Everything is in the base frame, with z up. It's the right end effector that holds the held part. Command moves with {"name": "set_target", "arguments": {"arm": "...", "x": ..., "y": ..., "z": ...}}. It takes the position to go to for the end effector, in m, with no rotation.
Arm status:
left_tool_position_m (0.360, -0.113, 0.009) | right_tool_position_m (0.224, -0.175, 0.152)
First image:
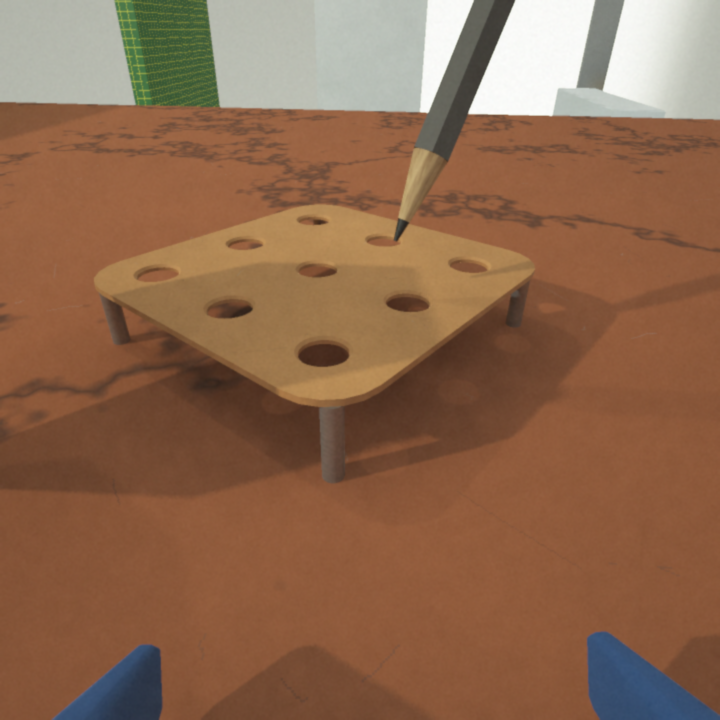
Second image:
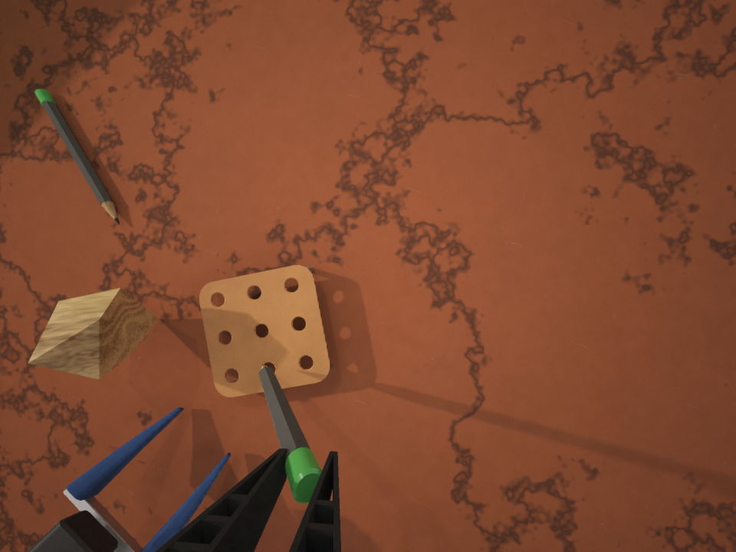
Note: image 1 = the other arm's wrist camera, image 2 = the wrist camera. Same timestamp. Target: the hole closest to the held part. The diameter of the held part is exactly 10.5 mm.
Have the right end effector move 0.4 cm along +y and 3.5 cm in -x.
{"name": "set_target", "arguments": {"arm": "right", "x": 0.189, "y": -0.171, "z": 0.152}}

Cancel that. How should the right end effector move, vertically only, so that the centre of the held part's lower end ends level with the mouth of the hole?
{"name": "set_target", "arguments": {"arm": "right", "x": 0.224, "y": -0.175, "z": 0.138}}
